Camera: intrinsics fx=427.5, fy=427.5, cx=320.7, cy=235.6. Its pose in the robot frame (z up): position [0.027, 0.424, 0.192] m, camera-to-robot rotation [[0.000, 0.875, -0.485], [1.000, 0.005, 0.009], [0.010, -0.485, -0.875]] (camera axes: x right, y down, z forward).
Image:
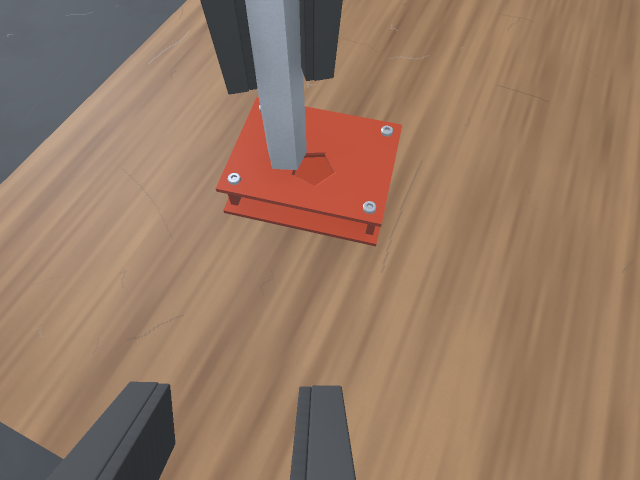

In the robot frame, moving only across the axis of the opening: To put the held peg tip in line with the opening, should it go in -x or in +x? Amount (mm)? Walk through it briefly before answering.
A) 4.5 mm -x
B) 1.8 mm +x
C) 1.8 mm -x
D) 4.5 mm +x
Move right ≈ 10.0 mm, along [-0.07, 1.00, 0.00]
Move away from the camera ≈ -5.2 mm, along [-1.00, -0.07, 0.00]
x: 10.0 × -0.07 + -5.2 × -1.0 = 4.5 mm
Final answer: D

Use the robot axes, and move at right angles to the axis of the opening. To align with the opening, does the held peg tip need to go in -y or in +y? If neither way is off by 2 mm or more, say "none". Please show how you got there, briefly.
Move right ≈ 10.0 mm, along [-0.07, 1.00, 0.00]
Move away from the camera ≈ -5.2 mm, along [-1.00, -0.07, 0.00]
y: 10.0 × 1.0 + -5.2 × -0.07 = 10.4 mm
Final answer: +y

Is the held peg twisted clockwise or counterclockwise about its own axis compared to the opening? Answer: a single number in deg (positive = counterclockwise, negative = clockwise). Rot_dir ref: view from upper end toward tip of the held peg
28

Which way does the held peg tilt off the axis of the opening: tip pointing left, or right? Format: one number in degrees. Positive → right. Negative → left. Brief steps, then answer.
Tip at (286, 157)
50 mm back along its center line: (274, 47)
If it were straight, that would be at (276, 43)
The difference has a component of 1.9 px left
At about 3.54 px/mm, that's 1.9 / 3.54 = 0.5 mm
Its upper end leans asin(0.5 / 50) = 1° that way, so its tip points right
Final answer: 1

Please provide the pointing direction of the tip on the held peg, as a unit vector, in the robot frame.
[-0.03, 0.01, -1.00]

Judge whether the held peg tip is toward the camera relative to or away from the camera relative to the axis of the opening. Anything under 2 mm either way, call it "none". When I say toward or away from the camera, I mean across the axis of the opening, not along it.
Away

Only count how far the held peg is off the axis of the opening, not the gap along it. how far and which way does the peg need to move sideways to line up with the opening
10.0 mm right

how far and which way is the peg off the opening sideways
10.0 mm left

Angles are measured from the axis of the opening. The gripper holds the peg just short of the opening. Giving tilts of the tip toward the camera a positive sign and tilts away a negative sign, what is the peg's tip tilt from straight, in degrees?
-2°

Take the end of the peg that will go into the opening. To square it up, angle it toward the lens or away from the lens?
Toward the lens

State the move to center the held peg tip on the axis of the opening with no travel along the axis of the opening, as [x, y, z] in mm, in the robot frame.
[4.6, 10.3, 0.0]

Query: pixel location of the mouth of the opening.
(313, 167)

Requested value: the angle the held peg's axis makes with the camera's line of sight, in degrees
38°

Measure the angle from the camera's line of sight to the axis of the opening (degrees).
38°

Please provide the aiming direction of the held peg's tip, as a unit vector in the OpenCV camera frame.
[0.00, 0.46, 0.89]

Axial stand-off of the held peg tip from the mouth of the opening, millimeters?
0.3 mm

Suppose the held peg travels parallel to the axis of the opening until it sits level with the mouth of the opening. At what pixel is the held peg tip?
(286, 158)
